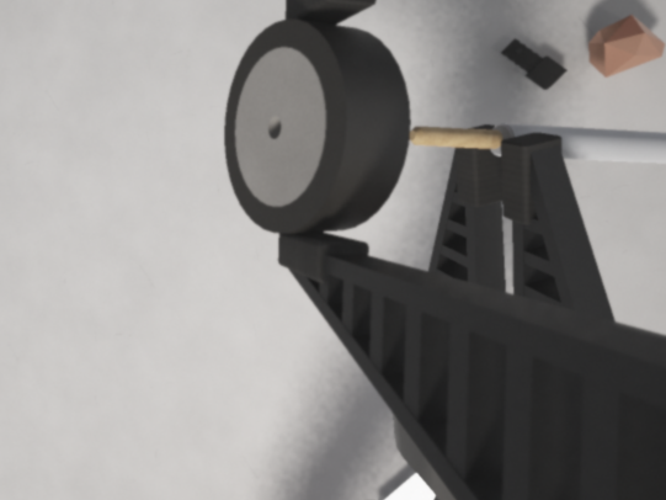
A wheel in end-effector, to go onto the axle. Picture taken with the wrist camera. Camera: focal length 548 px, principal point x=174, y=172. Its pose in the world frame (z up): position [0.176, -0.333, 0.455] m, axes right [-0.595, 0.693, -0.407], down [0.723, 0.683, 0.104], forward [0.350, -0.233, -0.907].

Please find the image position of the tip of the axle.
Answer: x=412, y=135

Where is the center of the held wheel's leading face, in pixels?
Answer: x=334, y=130

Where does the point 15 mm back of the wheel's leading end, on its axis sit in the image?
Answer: x=280, y=127

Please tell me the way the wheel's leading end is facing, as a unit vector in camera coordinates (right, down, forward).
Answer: [0.92, 0.01, 0.40]

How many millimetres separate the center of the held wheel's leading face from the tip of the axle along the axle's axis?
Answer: 23.1 mm

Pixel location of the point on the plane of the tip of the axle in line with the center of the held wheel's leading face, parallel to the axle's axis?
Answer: x=421, y=134

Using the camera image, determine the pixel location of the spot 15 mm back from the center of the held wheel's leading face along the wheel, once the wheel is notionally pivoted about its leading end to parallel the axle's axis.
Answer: x=273, y=127

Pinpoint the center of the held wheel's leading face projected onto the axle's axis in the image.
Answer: x=326, y=131

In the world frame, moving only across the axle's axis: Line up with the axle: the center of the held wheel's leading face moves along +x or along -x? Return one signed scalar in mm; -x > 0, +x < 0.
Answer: -1.6

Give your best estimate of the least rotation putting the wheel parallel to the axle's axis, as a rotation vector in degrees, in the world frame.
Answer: [9, 7, 0]

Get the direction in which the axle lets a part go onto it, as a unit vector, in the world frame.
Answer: [-0.49, 0.65, -0.58]

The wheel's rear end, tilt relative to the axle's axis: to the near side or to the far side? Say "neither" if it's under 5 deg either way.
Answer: near side

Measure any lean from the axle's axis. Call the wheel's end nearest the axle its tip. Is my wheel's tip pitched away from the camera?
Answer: Yes.

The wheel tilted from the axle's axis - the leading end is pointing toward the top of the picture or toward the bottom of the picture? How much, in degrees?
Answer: up, 0.2 deg

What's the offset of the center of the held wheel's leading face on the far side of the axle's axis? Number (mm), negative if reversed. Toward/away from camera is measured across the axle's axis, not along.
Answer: -3.6

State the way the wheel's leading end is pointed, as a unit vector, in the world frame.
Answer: [-0.40, 0.55, -0.73]
